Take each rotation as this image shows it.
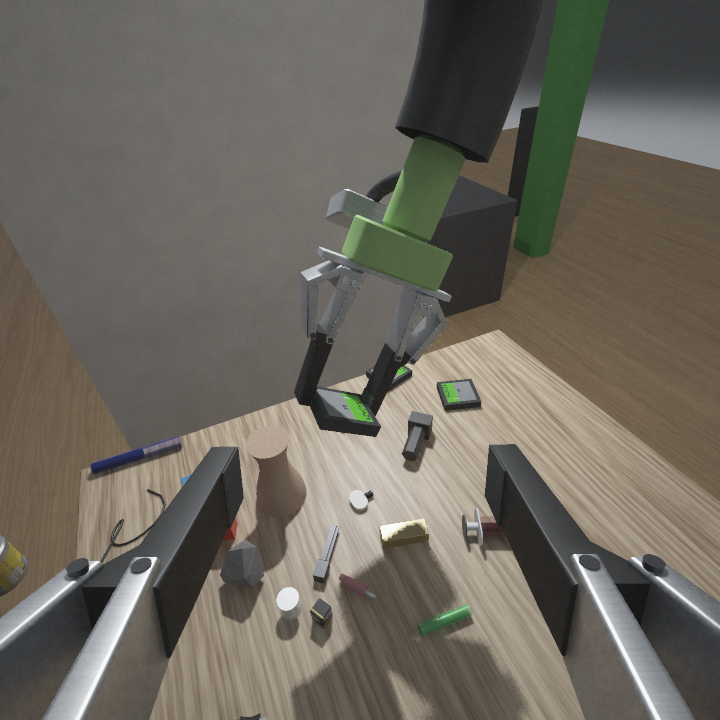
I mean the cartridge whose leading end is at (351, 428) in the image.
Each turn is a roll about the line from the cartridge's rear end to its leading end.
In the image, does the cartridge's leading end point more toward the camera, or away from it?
Toward
